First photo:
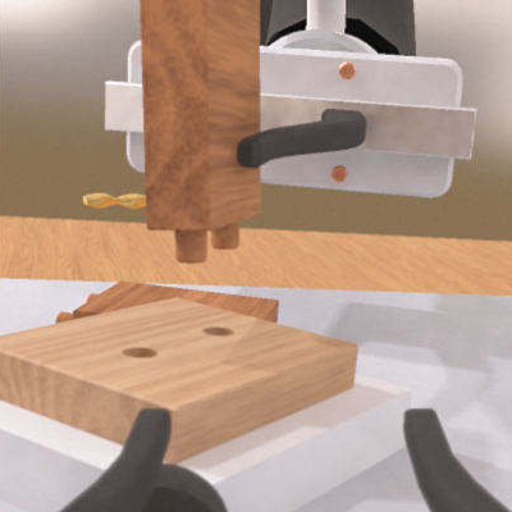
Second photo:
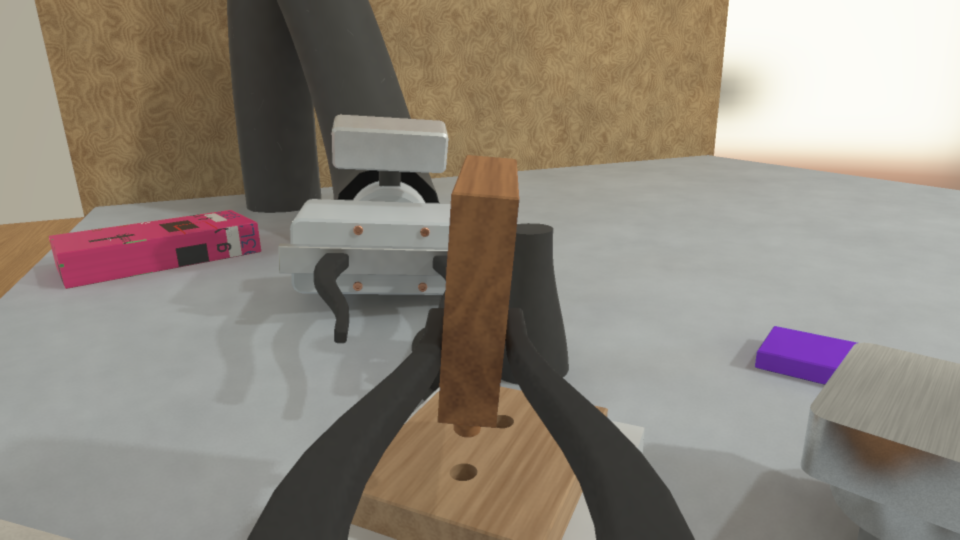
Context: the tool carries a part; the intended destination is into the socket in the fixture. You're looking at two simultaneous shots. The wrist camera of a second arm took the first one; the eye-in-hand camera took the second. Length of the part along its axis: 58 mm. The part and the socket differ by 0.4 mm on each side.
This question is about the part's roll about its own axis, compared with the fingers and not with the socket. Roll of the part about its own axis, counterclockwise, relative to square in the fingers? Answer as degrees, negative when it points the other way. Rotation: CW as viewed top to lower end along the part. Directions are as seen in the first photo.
-2.6
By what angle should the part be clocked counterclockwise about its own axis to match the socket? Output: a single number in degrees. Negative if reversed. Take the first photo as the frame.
-22.1
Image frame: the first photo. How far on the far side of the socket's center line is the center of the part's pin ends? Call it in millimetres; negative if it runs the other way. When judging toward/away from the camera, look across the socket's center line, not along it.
6
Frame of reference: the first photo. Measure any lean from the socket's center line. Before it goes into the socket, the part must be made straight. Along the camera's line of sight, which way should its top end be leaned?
Toward the camera
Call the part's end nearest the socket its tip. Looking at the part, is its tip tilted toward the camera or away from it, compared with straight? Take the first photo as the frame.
toward
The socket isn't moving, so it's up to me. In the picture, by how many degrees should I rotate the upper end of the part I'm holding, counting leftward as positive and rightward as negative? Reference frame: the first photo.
-4.7°
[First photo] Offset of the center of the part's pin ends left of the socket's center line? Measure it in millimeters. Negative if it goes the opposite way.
-5
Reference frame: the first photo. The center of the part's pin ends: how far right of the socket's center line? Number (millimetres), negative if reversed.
5
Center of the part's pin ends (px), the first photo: (209,254)
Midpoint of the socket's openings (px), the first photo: (181,341)
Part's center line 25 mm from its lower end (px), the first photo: (207,132)
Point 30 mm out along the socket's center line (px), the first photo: (190,198)
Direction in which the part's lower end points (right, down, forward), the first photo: [0.00, 0.98, 0.21]
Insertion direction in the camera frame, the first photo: [-0.09, 0.96, 0.27]
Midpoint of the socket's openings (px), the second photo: (483,445)
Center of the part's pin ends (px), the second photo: (470,400)
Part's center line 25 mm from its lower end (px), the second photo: (477,309)
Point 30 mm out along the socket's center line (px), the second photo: (481,343)
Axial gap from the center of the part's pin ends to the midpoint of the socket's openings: 18 mm
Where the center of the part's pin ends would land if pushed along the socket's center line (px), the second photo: (471,460)
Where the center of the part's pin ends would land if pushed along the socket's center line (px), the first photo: (204,335)
